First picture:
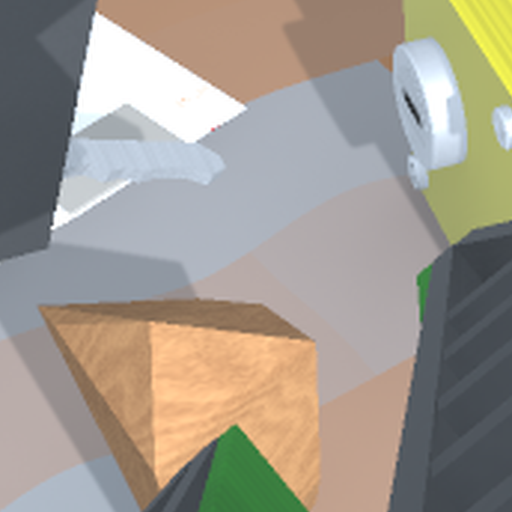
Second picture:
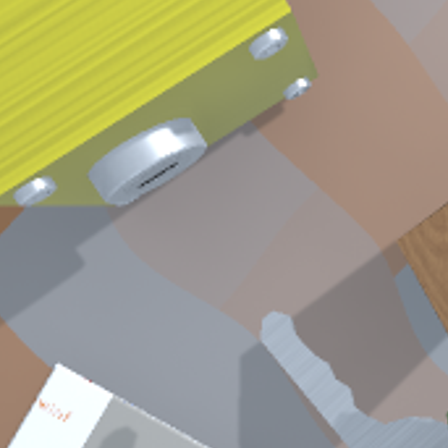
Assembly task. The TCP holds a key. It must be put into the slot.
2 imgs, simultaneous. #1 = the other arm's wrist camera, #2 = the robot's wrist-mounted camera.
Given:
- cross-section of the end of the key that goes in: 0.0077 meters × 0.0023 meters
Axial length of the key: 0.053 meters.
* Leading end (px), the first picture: [219, 166]
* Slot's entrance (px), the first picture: [412, 107]
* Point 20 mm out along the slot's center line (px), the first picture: [291, 138]
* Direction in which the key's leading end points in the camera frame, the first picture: [0.78, 0.11, 0.61]
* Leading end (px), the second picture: [269, 317]
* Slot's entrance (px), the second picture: [158, 174]
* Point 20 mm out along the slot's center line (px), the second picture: [220, 268]
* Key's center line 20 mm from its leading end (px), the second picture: [336, 396]
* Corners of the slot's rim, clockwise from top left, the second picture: [136, 186], [175, 162], [179, 163], [141, 187]
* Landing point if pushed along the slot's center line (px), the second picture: [170, 167]
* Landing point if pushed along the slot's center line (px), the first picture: [417, 116]
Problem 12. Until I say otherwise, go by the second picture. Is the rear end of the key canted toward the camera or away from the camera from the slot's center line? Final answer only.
Toward
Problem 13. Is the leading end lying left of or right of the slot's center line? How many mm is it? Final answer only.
2.5 mm right
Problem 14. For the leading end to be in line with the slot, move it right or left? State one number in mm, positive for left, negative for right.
2.5
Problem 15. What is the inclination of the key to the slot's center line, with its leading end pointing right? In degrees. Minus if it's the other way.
-6
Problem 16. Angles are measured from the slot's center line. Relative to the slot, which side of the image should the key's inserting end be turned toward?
Right
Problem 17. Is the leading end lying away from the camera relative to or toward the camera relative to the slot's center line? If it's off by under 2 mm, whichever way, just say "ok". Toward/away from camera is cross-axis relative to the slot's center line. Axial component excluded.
ok
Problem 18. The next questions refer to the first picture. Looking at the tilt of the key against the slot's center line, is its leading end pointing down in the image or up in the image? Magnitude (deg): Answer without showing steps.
13° down
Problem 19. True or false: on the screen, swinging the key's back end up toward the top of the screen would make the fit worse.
True
